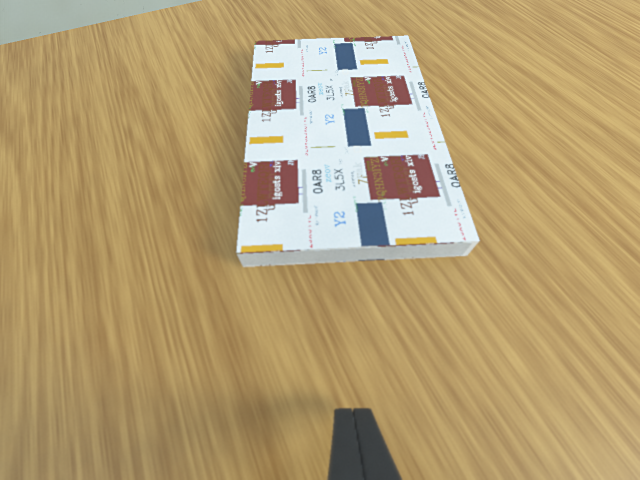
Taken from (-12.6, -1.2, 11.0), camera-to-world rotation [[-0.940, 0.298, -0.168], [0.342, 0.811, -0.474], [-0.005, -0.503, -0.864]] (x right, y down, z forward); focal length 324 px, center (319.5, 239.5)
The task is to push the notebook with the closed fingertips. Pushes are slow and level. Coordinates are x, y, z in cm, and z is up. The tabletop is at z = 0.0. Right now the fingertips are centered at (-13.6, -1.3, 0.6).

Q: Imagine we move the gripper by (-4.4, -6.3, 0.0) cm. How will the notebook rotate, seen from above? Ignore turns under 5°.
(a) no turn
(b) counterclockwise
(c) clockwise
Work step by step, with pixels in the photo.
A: The push goes from (352, 413) to (392, 202).
In the photo, it goes mostly up.
The center of mass is at (341, 128).
The push's line passes right of the center of mass.
Pushing up, right of the center of mass, turns it counterclockwise.
Answer: b
